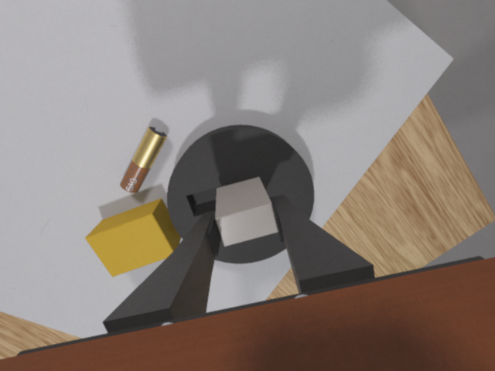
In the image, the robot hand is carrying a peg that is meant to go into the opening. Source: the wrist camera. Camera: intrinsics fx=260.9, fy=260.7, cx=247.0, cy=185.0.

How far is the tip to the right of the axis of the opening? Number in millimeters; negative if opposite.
22.1
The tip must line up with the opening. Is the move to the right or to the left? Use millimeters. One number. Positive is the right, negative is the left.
-22.1
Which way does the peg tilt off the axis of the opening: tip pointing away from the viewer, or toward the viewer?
away
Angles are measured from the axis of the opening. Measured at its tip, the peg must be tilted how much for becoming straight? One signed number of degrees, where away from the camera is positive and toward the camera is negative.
-2°
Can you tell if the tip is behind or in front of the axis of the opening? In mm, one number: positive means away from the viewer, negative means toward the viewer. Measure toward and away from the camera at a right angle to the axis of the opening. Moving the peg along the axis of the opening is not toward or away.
-10.0
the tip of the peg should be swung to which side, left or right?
right
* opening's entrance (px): (210, 201)
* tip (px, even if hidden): (241, 193)
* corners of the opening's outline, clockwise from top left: (185, 195), (226, 184), (233, 206), (194, 216)
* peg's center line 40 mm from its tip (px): (246, 218)
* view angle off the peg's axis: 21 degrees
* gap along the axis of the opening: 7.5 mm
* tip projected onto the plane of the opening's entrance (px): (240, 189)
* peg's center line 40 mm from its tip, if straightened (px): (243, 221)
